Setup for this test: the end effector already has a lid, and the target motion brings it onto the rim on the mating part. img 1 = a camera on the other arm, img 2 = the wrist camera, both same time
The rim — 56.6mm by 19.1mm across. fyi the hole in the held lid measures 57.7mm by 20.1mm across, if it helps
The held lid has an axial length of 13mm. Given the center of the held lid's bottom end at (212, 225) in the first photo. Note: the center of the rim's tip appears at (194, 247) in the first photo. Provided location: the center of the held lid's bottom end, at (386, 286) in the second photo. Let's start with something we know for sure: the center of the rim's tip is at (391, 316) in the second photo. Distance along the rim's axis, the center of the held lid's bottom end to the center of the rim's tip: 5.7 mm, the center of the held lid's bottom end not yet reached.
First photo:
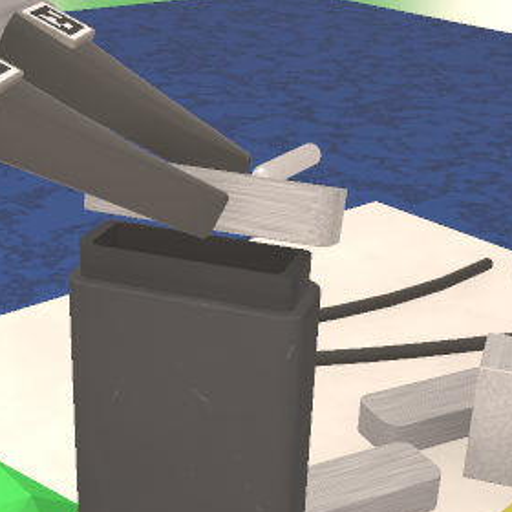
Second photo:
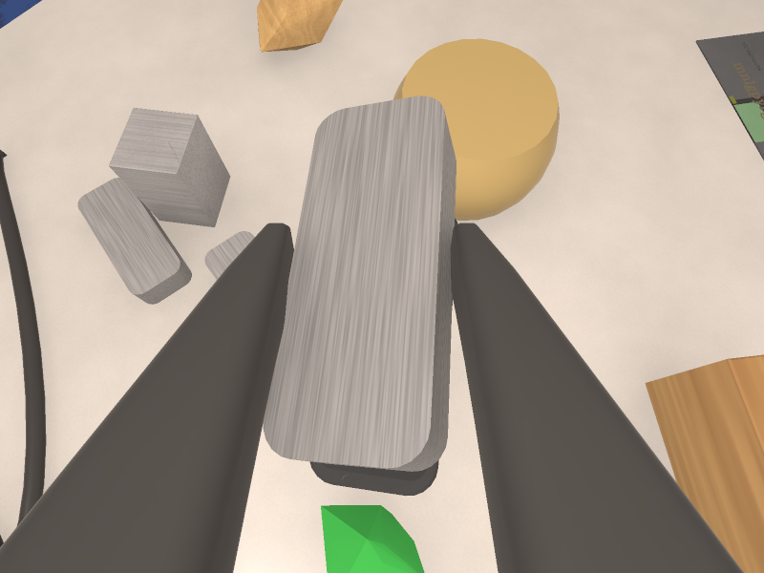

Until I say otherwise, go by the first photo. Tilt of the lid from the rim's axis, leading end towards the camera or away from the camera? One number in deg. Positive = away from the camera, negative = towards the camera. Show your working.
If it were straight, the lid would be seen about 69° from end-on
It's seen about 85° from end-on
Its tail end leans 85 - 69 = 16° away from the camera, so its leading end points towards the camera
Final answer: -16
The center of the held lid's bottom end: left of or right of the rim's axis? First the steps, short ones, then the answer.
Leading end at (212, 225), rim at (194, 247)
Gap along the axis ≈ 5.7 mm
Pushed straight on, it lands at (211, 247)
Its miss has a component of 16.7 px right
Scale that way ≈ 4.01 px/mm
Offset = 16.7 / 4.01 = 4.2 mm
Final answer: Right
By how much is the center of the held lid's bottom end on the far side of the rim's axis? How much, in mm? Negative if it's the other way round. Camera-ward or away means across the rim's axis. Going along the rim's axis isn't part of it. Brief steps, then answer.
The first photo: leading end at (212, 225), rim at (194, 247)
The second photo: leading end at (386, 286), rim at (391, 316)
Let g be the gap along the axis, d the offset away from the first photo's camera, and s the offset to the right in the first photo
s ≈ 4.2 mm
In the first photo it looks 5.3 mm out along the axis: 0.93 g + 0.38 d = 5.3
In the second photo it looks -1.3 mm across the axis (right is positive): -0.96 d - 0.28 s = -1.3
Solving: g = 5.6 mm, d = 0.1 mm
Final answer: +0.1
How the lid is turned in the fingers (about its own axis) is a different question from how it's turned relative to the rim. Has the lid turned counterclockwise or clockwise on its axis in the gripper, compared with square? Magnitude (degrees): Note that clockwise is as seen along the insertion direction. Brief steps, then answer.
Across its leading end, its midline runs from (95, 207) to (334, 245)
Square in the fingers, that would run from (91, 207) to (336, 244)
So it's rolled about 5° clockwise
Final answer: Clockwise, 5°
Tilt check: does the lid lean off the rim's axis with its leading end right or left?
Left
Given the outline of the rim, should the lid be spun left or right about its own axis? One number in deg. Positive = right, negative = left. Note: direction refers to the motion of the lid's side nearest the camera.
-3
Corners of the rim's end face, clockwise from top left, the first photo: (74, 243), (107, 218), (314, 250), (293, 279)
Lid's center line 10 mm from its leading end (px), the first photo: (217, 185)
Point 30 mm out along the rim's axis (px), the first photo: (196, 129)
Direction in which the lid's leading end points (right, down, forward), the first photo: [-0.14, 0.98, 0.15]
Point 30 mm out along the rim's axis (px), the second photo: (396, 247)
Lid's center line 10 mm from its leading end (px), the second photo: (368, 262)
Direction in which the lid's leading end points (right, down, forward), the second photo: [0.30, 0.39, 0.87]
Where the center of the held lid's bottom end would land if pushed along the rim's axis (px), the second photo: (386, 296)
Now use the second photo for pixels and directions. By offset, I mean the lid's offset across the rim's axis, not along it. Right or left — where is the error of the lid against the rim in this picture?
Left
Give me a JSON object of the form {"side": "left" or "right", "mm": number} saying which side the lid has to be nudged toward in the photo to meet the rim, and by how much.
{"side": "right", "mm": 1.2}
